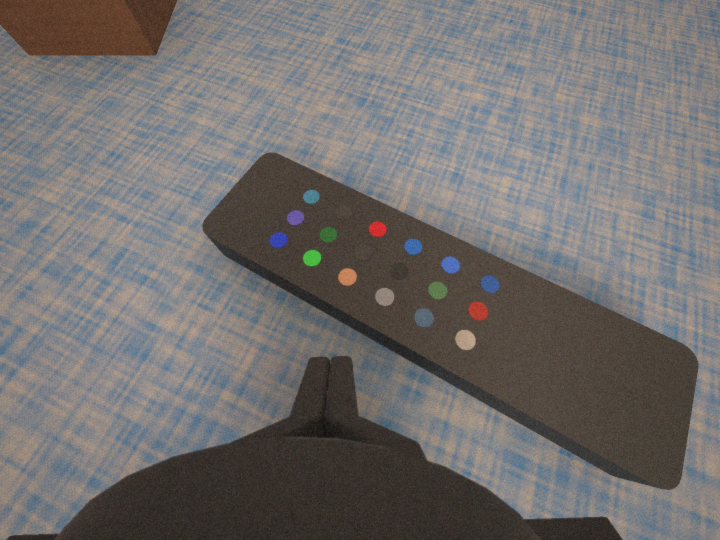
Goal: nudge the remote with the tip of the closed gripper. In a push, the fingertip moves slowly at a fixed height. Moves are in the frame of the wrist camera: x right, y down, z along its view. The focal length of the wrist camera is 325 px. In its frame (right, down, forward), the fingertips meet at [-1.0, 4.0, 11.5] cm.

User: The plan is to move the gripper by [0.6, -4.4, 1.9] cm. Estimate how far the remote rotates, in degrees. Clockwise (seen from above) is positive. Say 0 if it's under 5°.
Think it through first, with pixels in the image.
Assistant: The push goes from [331, 384] to [351, 261].
In the image, it goes mostly up.
The center of mass is at [423, 294].
The push's line passes left of the center of mass.
Pushing up, left of the center of mass, turns it clockwise.
Answer: 19

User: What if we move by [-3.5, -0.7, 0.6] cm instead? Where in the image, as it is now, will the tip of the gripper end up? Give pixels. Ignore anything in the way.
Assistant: [240, 359]

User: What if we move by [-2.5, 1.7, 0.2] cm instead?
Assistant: [260, 429]
